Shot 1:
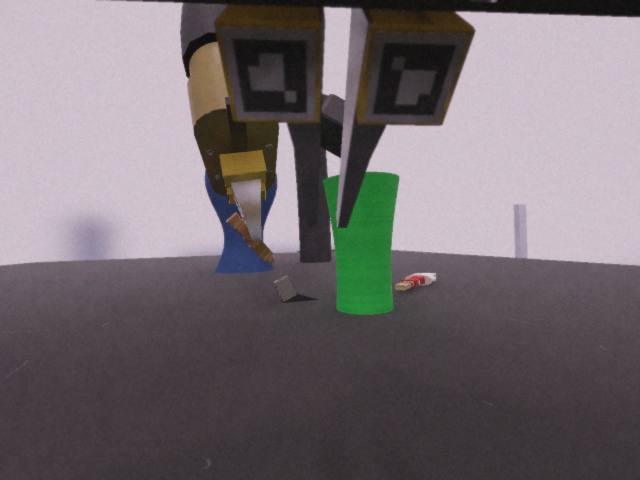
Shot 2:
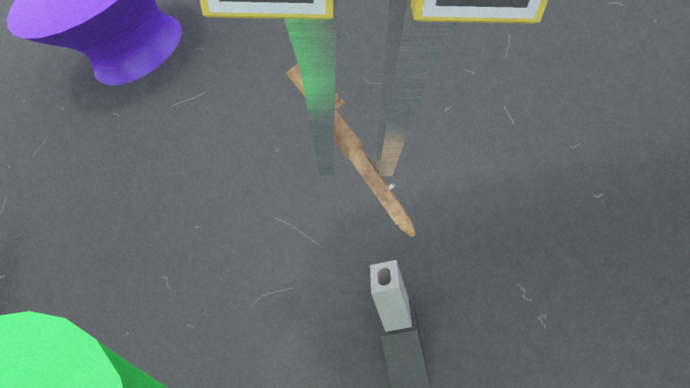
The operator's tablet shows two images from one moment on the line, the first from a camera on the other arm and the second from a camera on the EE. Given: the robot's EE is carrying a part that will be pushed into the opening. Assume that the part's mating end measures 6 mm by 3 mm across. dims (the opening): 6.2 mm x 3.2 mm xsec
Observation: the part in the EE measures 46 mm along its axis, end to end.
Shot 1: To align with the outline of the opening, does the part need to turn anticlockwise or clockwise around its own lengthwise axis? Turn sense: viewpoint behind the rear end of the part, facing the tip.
clockwise
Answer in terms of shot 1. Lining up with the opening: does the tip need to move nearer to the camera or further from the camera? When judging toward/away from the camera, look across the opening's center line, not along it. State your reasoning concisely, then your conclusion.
Shot 1: tip at [273, 262], opening at [280, 279]
Shot 2: tip at [412, 234], opening at [384, 276]
Let g be the gap along the axis, d the offset away from shot 1's camera, and s the offset to the right in shot 1
s ≈ 0.5 mm
In shot 1 it looks 13.7 mm out along the axis: 0.98 g + 0.17 d = 13.7
In shot 2 it looks 9.4 mm across the axis (right is positive): 0.96 d - 0.26 s = 9.4
Solving: g = 12.3 mm, d = 9.9 mm
So: nearer
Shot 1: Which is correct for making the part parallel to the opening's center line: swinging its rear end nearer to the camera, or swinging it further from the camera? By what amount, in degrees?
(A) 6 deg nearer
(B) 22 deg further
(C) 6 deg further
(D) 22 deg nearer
B
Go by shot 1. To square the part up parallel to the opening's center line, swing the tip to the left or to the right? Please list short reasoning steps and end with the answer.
Tip at [273, 262]
30 mm back along its center line: [246, 233]
If it were straight, that would be at [255, 225]
The difference has a component of 11.2 px to the left
At about 1.44 px/mm, that's 11.2 / 1.44 = 7.8 mm
Its rear end leans asin(7.8 / 30) = 15° that way, so its tip points to the right
So: left
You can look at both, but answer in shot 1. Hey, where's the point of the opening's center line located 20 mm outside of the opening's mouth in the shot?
[268, 253]
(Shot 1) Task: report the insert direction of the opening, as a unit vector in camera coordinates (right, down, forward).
[0.41, 0.91, 0.11]
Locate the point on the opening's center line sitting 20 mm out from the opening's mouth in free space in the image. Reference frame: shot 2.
[363, 214]
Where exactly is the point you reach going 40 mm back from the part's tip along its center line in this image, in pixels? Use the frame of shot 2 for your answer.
[311, 89]
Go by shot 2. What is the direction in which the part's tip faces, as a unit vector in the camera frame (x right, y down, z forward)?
[0.58, 0.80, 0.16]
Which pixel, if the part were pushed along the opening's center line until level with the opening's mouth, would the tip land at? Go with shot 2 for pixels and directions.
[423, 271]
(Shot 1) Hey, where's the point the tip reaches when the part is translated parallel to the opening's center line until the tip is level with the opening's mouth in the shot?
[280, 276]
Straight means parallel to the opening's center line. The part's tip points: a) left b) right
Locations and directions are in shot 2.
b
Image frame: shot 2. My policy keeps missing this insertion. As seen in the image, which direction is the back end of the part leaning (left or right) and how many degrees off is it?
Left, 18 degrees
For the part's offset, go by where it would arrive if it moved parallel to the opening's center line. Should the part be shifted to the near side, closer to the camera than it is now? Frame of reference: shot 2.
No
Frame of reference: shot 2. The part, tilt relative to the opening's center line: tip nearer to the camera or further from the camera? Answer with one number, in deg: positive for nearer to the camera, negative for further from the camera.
+20
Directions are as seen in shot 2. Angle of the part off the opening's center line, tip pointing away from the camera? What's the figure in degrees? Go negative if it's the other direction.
-20
